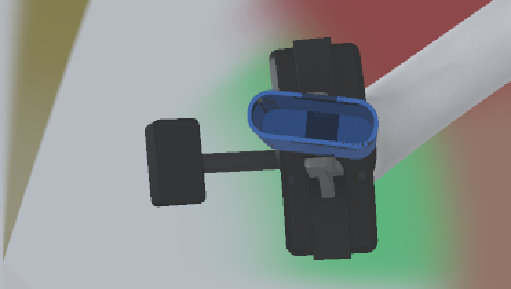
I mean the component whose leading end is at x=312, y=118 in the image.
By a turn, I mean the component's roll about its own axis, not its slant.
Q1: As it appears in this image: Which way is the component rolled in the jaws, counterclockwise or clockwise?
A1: clockwise

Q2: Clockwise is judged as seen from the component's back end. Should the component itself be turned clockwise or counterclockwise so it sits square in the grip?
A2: clockwise

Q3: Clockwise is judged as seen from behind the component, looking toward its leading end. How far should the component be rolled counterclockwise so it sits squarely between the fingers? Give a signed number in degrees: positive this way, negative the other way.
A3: -11
